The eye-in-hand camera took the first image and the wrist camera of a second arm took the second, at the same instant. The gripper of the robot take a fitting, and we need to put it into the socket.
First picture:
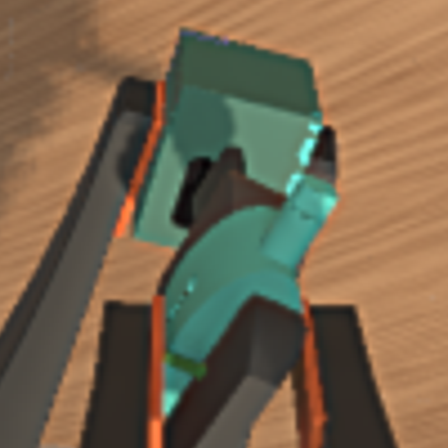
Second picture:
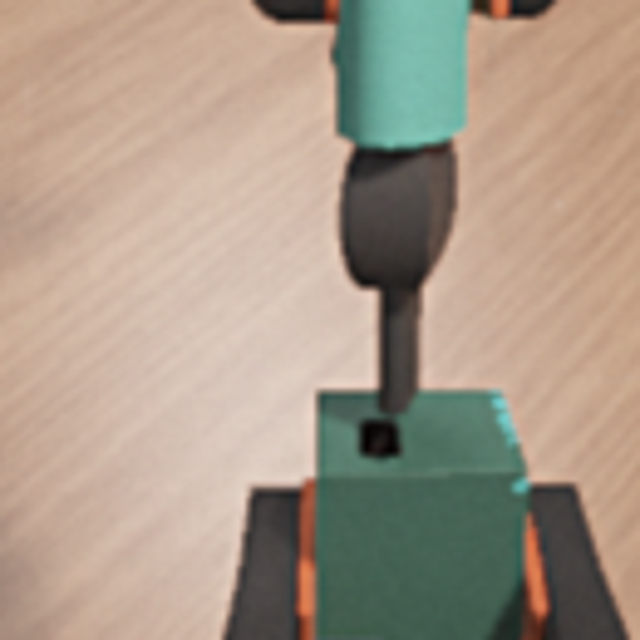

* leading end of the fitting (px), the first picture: (218, 176)
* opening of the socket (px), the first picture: (193, 193)
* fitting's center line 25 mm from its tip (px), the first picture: (224, 270)
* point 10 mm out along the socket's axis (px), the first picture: (194, 228)
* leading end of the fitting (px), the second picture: (398, 398)
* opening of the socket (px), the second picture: (379, 438)
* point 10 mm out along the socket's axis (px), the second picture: (380, 343)
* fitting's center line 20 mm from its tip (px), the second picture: (401, 209)
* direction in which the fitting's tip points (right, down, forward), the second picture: [0.00, 1.00, 0.06]
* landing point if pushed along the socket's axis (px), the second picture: (398, 422)
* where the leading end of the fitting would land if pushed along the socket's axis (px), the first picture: (218, 167)

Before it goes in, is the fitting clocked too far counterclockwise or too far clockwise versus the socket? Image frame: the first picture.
clockwise

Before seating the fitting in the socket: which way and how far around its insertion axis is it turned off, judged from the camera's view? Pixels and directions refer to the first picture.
clockwise 12°

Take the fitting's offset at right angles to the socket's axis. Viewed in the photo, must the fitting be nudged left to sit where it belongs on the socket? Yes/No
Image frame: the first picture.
Yes

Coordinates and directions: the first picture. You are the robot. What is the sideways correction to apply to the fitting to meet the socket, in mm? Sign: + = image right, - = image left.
-4 mm

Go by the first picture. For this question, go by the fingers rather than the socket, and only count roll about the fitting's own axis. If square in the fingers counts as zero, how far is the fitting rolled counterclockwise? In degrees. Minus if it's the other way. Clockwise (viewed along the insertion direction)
-27

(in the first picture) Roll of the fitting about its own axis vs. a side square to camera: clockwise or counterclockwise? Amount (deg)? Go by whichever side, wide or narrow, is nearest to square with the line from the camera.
32° clockwise

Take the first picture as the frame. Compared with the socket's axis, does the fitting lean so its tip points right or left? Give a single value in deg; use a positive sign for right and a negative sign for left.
0

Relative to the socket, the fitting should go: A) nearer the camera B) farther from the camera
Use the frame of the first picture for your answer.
B

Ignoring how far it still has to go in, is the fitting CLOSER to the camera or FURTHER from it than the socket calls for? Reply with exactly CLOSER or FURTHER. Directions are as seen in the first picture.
CLOSER

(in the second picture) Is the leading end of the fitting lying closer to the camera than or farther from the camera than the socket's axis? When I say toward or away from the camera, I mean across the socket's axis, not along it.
farther
